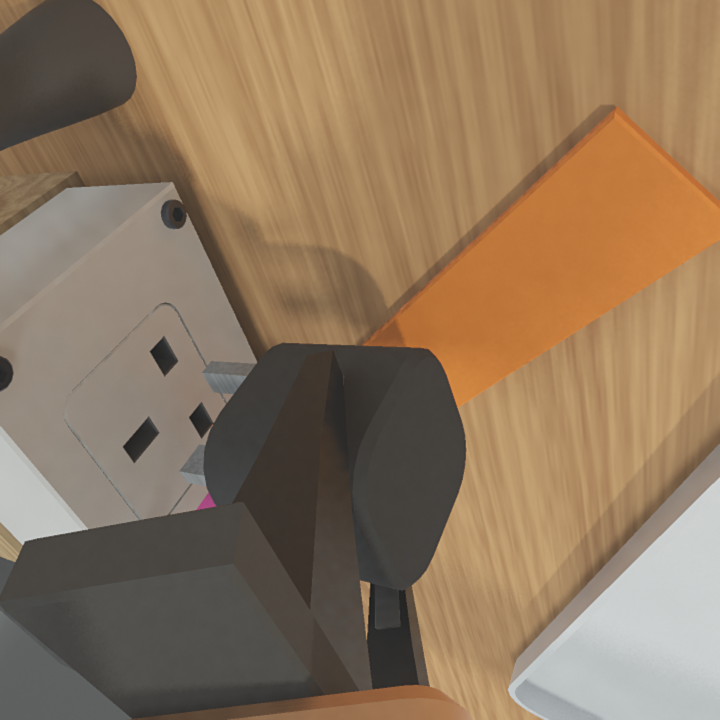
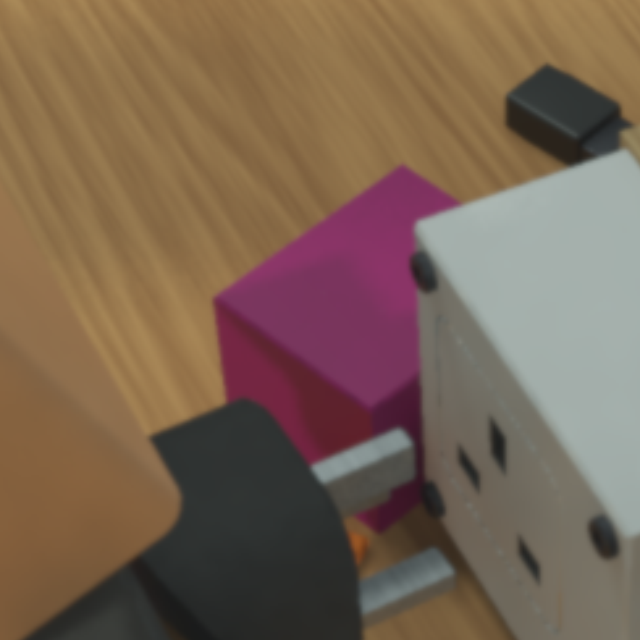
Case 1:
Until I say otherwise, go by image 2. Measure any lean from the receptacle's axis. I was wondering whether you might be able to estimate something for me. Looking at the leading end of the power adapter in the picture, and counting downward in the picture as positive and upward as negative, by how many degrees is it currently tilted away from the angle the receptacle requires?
-3°
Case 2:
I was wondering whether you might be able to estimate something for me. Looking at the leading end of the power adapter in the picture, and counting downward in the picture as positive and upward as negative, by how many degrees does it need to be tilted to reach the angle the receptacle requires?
+3°
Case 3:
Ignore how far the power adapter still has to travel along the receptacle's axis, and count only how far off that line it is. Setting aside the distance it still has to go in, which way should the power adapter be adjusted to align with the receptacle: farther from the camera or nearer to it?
Nearer
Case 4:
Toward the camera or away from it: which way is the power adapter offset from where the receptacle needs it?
Away
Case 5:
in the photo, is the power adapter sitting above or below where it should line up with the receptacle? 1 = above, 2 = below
1
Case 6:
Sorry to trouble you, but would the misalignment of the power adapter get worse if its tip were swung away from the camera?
Yes
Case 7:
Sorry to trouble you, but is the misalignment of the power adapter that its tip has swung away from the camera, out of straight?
Yes
